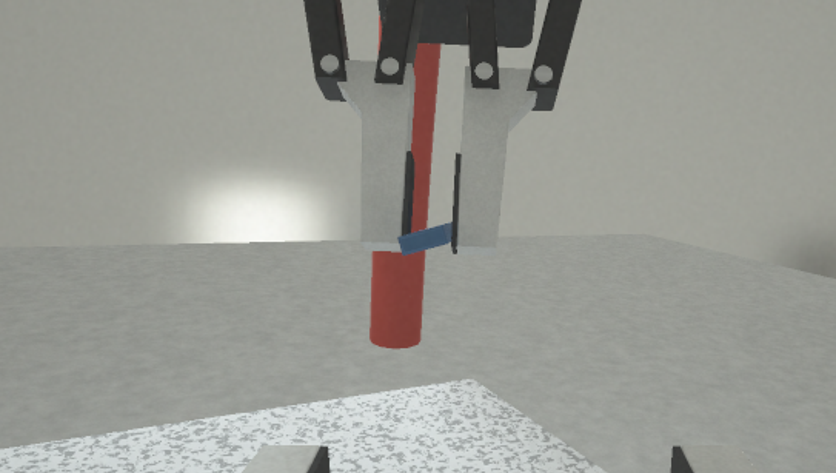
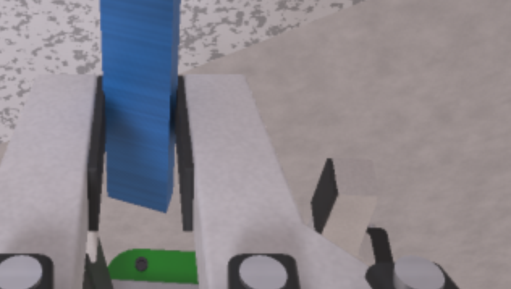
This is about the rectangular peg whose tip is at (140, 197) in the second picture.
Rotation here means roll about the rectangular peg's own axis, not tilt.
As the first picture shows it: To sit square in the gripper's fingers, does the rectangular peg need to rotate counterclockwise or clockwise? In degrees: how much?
18° clockwise
